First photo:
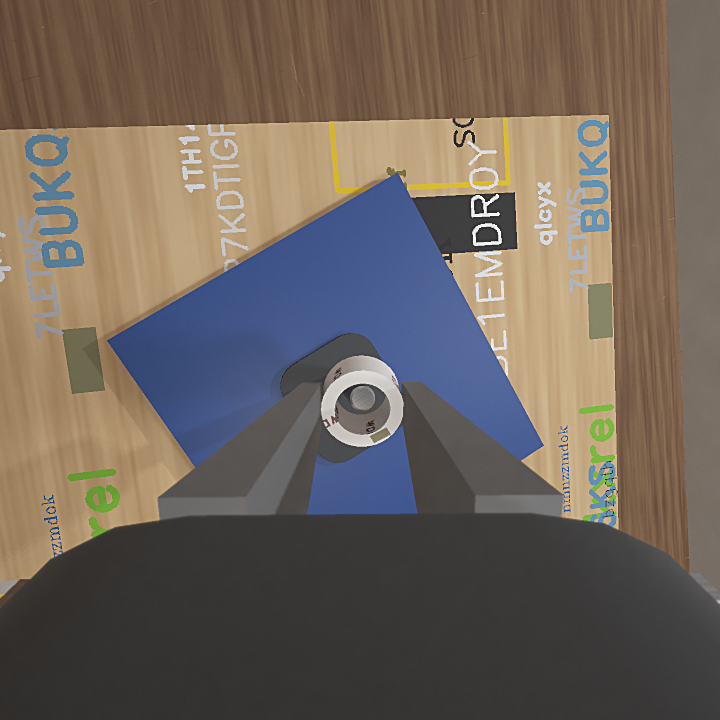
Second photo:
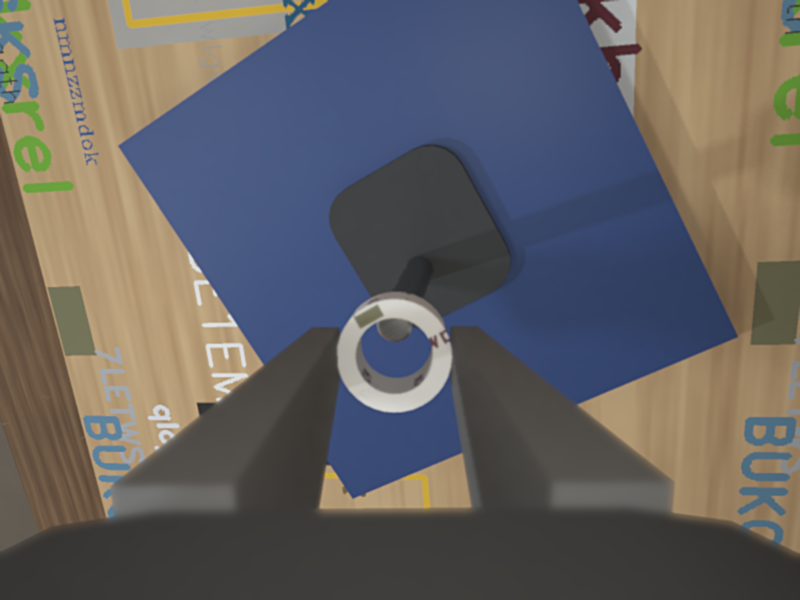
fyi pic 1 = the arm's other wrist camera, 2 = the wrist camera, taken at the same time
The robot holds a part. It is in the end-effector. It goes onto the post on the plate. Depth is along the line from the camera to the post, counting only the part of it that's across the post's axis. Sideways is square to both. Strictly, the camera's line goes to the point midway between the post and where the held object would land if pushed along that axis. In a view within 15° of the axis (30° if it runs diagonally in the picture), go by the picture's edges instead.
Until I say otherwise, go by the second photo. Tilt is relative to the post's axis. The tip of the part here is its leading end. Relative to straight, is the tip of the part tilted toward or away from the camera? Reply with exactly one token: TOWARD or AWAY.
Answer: AWAY

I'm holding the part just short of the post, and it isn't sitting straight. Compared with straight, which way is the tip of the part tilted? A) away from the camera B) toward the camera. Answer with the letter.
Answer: A

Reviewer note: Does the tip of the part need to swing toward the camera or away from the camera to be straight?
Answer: The tip needs to swing 14° toward the camera.

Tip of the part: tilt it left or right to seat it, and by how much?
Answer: Right by 2°

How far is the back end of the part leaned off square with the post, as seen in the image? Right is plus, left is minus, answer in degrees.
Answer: 2°

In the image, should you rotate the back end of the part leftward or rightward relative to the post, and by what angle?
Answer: Leftward, 2°

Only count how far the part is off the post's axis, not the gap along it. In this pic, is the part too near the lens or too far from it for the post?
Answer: Too far

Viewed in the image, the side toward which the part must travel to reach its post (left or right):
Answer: Left
